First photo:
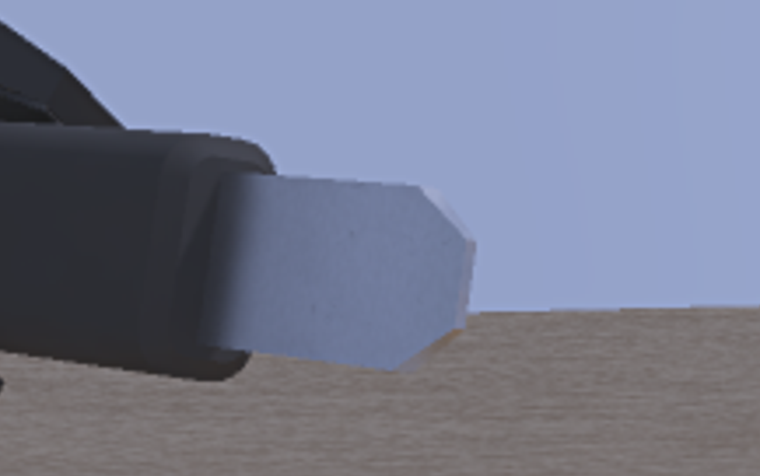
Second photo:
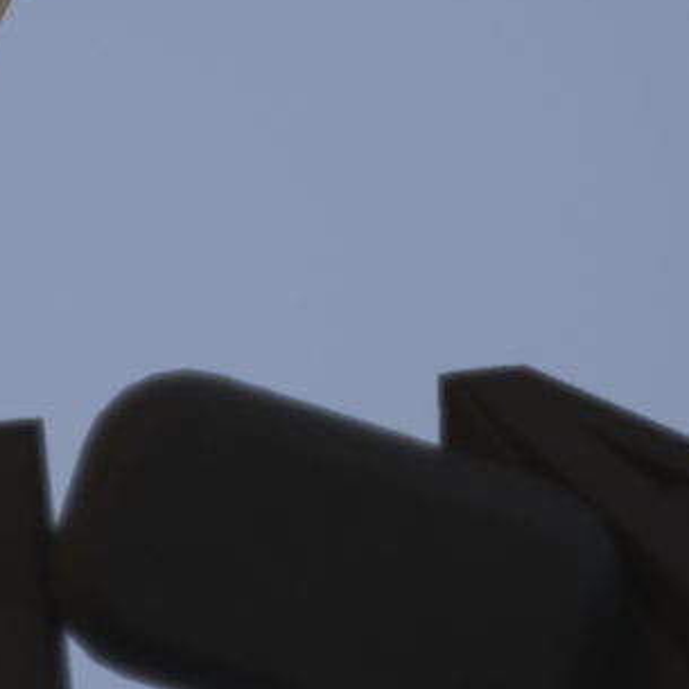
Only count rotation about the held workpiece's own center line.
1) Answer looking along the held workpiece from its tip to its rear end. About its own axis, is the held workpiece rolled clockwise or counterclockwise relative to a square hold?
Counterclockwise

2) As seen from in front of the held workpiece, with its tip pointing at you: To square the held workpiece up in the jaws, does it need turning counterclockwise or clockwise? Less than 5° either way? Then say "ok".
Clockwise

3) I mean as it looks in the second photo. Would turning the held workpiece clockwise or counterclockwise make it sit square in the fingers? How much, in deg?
Counterclockwise, 24°

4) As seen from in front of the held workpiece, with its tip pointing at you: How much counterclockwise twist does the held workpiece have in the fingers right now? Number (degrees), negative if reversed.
24
